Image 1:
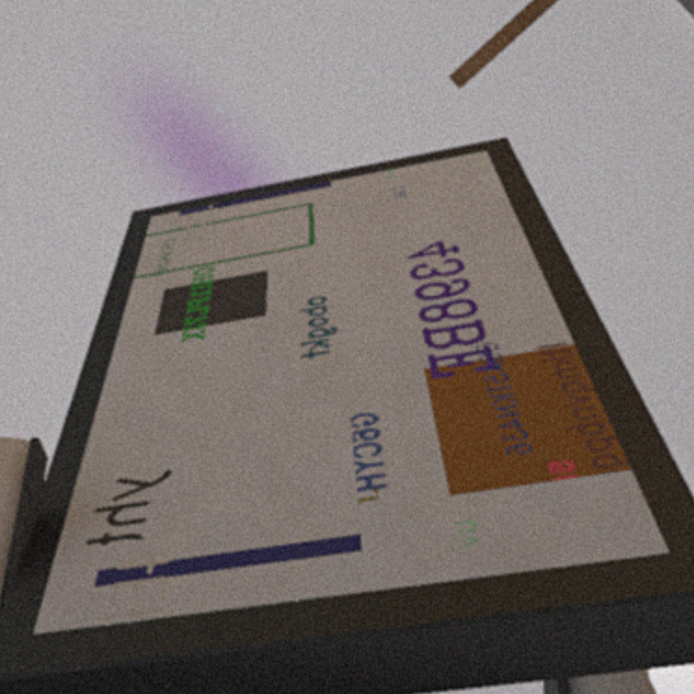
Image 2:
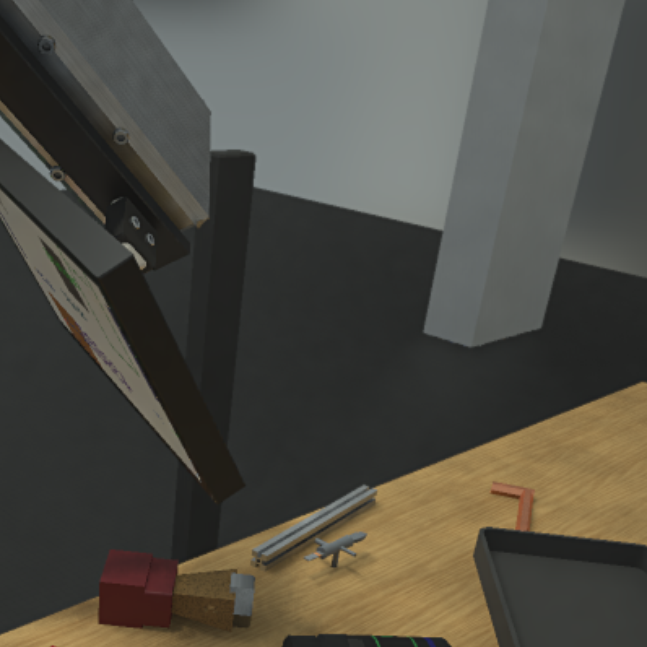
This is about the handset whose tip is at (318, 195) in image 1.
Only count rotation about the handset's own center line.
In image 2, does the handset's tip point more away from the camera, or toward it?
toward

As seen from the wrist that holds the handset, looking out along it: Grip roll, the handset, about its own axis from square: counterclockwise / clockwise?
counterclockwise

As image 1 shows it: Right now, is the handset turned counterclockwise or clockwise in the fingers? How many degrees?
15° counterclockwise

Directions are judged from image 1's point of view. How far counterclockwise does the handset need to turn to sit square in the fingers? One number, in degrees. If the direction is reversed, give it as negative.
-15

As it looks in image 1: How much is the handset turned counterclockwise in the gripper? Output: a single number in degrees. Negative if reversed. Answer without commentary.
15
